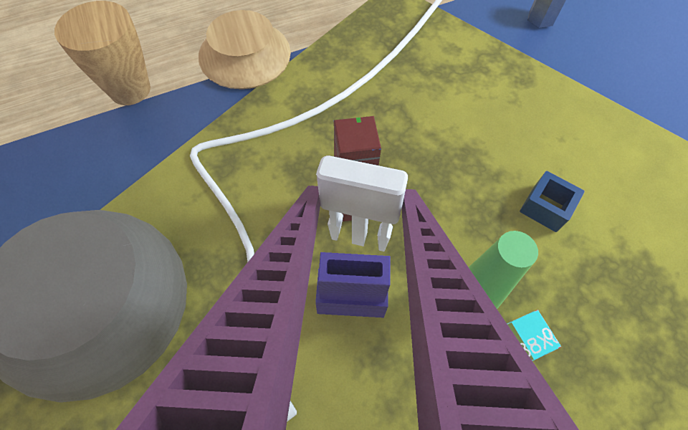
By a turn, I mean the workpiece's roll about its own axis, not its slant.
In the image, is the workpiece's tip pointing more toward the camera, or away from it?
Away
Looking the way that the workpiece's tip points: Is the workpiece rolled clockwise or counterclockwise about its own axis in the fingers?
Clockwise
